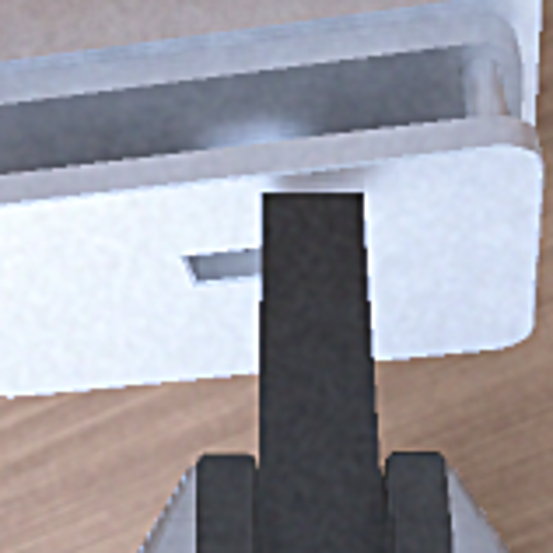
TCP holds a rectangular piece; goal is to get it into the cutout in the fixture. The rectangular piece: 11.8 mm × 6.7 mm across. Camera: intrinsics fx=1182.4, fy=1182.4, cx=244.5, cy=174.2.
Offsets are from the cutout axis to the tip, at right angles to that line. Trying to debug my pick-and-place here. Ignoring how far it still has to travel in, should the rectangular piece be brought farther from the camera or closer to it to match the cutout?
Farther

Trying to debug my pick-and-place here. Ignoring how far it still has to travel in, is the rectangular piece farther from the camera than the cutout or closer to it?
Closer

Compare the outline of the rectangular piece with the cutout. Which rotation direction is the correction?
Counterclockwise

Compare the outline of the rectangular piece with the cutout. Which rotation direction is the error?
Clockwise

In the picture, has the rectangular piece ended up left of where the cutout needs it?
No

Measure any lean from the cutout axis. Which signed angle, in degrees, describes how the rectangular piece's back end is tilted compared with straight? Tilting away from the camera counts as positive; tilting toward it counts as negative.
-6.6°

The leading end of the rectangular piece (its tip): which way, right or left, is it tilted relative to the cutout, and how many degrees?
Right, 2.3°

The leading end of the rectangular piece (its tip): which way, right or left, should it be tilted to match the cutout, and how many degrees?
Left, 2.3°
